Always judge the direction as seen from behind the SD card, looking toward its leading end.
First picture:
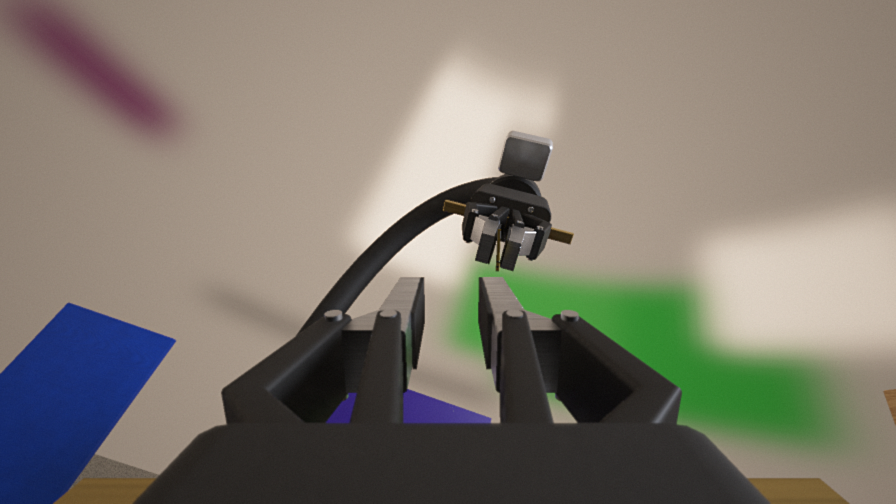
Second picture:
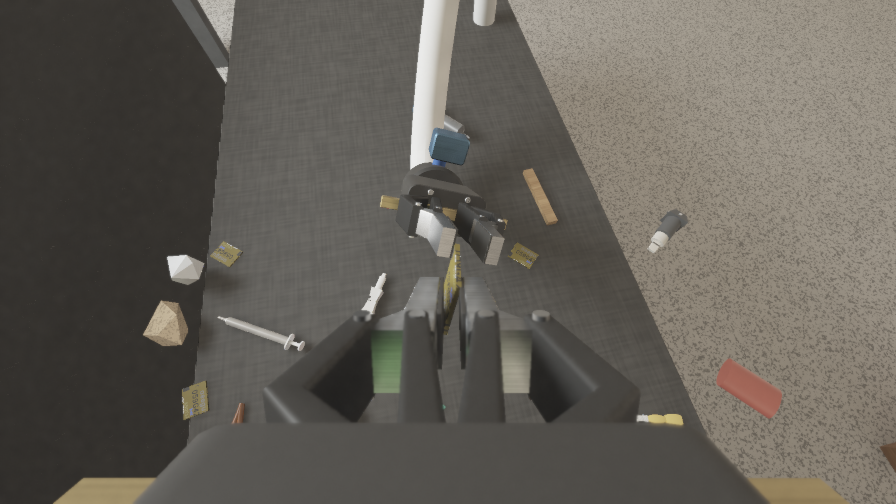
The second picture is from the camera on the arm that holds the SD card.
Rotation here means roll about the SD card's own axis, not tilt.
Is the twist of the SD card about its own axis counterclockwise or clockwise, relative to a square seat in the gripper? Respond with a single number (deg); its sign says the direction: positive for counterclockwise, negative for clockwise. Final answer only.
-13
